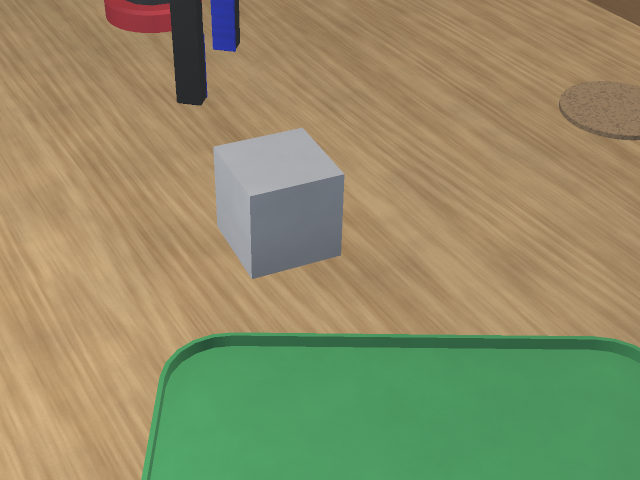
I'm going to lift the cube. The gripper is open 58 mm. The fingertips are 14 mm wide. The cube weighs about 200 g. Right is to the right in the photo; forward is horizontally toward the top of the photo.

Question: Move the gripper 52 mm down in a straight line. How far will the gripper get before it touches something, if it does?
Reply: All the way
